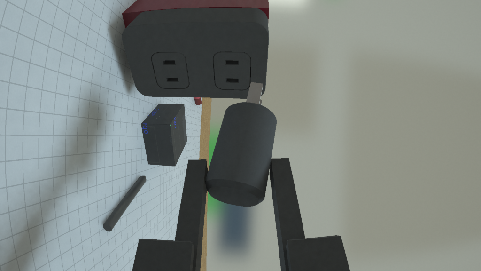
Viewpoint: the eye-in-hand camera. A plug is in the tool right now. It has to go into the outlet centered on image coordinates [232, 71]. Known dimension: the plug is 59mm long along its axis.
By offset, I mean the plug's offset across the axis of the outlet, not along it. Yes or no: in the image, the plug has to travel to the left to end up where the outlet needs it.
Yes
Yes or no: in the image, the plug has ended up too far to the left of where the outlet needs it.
No
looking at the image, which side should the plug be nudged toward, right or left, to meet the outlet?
left
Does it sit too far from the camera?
No.
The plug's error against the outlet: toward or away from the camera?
Toward
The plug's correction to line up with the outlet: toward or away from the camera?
Away
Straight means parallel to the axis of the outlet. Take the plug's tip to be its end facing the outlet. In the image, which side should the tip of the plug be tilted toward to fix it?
Left
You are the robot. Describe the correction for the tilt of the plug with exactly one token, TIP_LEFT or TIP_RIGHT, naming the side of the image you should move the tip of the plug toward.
TIP_LEFT
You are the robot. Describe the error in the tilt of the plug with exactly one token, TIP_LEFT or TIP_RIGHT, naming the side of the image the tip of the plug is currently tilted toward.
TIP_RIGHT
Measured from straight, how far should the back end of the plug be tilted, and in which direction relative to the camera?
11°, toward the camera
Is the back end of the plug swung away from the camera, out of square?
Yes
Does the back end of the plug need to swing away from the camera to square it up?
No
